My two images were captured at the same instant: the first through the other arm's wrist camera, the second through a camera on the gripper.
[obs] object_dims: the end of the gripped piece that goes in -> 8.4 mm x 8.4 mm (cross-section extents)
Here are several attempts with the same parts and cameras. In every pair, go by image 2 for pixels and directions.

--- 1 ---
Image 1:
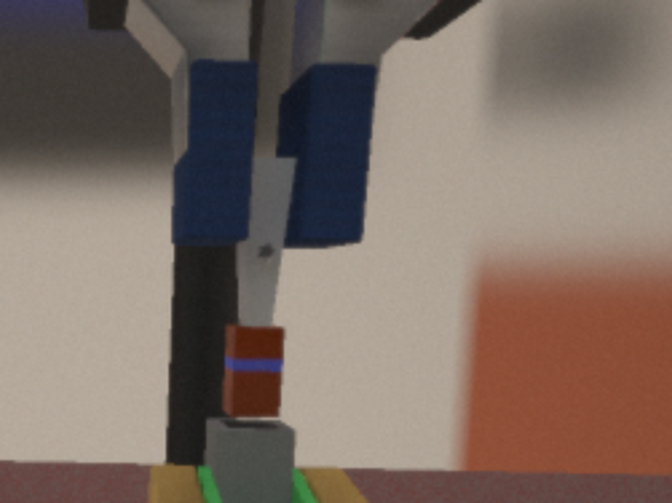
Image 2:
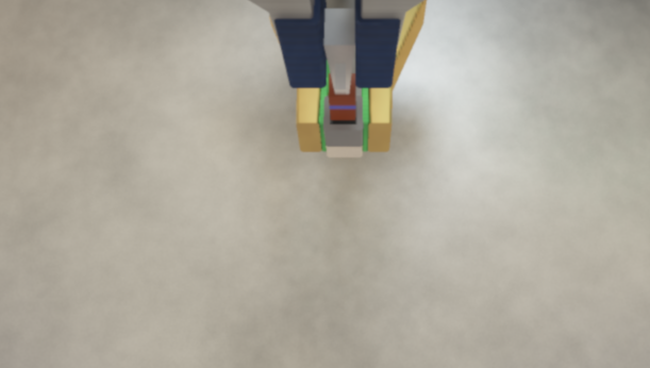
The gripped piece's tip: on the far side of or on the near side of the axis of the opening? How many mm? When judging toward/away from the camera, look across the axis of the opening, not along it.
0.0 mm
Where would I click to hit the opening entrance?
(343, 112)

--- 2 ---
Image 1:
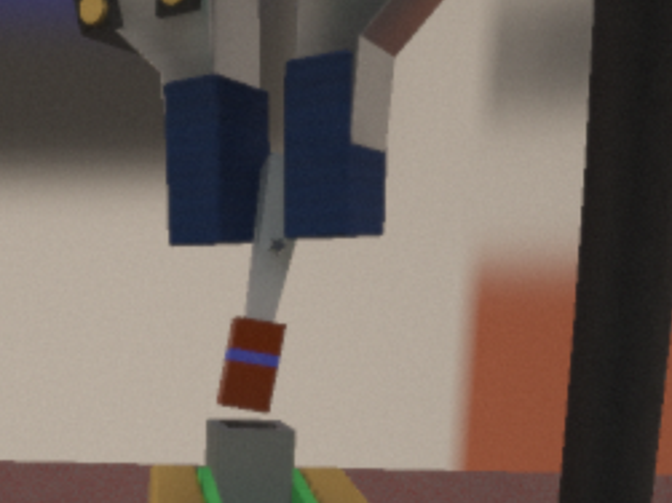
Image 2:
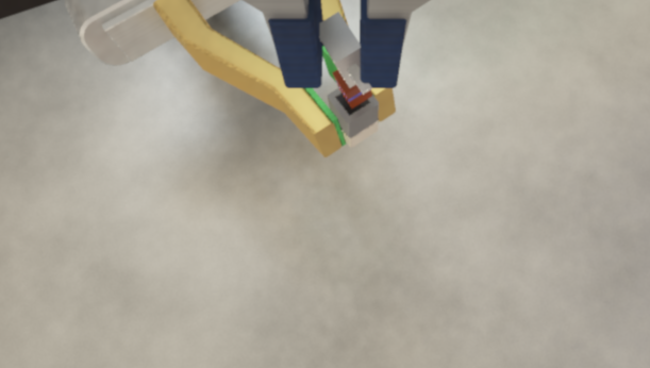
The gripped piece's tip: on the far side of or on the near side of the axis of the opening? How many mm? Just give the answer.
Far side, 1.0 mm
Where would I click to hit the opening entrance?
(352, 99)
